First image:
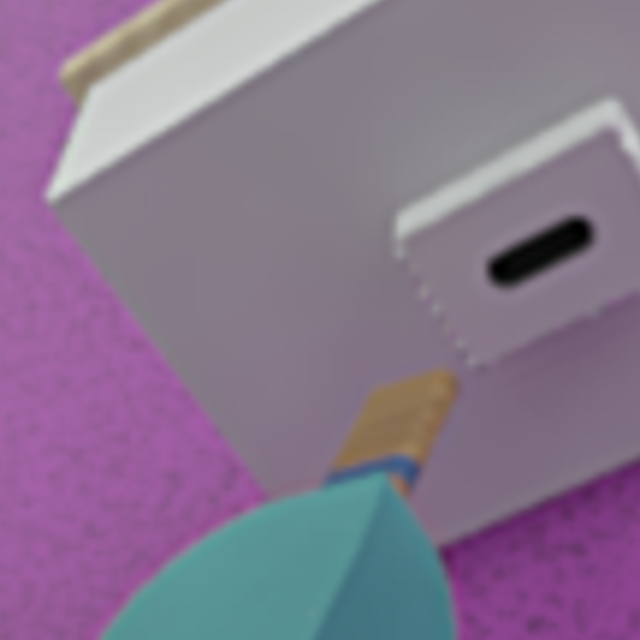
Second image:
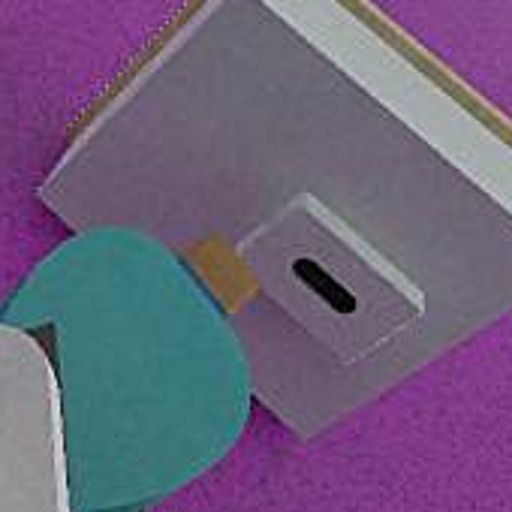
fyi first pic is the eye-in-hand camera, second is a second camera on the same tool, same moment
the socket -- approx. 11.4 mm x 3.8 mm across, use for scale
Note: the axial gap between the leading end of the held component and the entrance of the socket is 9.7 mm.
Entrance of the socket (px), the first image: (540, 252)
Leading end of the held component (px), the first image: (415, 390)
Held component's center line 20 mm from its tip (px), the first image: (347, 525)
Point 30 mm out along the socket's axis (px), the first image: (528, 427)
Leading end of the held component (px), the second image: (232, 262)
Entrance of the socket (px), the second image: (324, 286)
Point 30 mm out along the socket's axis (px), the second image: (302, 413)
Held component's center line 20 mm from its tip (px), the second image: (178, 308)
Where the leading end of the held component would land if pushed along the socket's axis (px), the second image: (242, 229)
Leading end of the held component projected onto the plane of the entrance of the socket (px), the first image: (422, 337)
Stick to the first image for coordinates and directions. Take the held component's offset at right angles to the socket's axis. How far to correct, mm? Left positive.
-11.1 mm
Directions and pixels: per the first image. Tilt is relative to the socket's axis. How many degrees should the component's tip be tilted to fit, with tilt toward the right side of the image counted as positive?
-14.3°
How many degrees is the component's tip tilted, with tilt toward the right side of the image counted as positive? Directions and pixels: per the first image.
14.3°
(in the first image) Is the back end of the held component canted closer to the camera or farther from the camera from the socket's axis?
Farther
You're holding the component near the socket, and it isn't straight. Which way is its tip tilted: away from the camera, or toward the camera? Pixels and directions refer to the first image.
toward
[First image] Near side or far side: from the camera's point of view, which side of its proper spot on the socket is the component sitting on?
Far side
